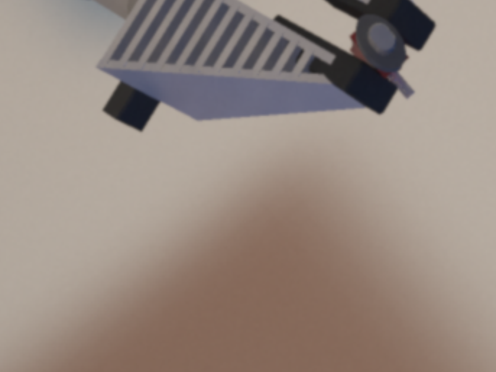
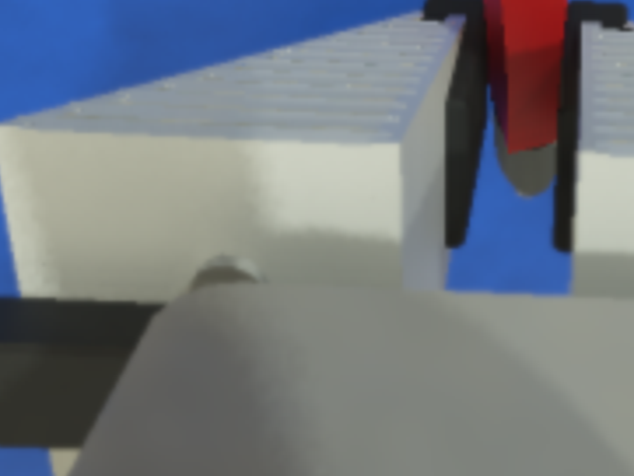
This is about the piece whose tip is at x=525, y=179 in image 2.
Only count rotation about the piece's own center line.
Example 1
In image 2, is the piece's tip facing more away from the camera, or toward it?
Away
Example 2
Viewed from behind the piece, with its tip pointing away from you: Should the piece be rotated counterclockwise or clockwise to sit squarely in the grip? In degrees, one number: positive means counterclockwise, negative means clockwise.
-18
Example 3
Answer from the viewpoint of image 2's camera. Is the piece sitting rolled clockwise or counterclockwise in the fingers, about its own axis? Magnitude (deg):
18° counterclockwise
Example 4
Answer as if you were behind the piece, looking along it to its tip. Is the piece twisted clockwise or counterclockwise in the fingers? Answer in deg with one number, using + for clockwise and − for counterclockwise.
-18
